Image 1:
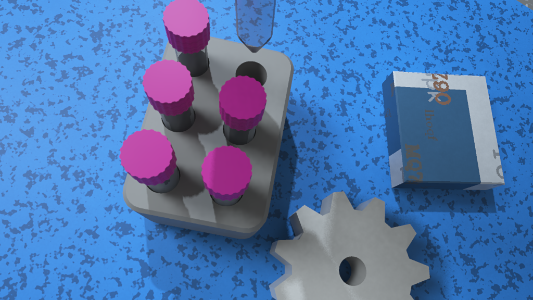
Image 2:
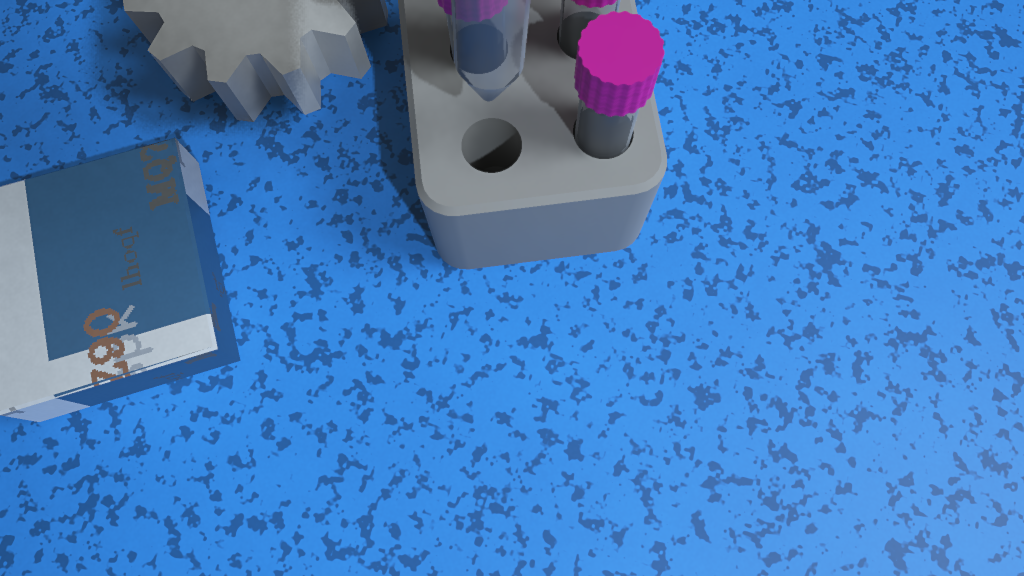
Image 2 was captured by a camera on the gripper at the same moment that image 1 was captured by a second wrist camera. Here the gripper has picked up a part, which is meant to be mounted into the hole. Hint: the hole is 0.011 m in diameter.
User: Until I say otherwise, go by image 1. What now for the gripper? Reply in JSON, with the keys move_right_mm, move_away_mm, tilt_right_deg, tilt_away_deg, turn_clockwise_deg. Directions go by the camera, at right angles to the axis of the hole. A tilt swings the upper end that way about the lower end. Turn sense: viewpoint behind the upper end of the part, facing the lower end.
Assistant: {"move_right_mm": 0.2, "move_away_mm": 0.1, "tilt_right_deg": 4, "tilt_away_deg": 0, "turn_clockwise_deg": 0}
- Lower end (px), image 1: (254, 49)
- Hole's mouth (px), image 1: (251, 75)
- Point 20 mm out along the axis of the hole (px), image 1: (255, 42)
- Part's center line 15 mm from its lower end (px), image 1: (255, 17)
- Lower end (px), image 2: (488, 94)
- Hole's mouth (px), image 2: (491, 145)
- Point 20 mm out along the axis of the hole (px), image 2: (486, 82)
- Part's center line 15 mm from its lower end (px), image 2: (490, 33)
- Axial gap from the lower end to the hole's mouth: 16.4 mm
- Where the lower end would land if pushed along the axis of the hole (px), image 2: (492, 144)
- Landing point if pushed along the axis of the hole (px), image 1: (250, 75)
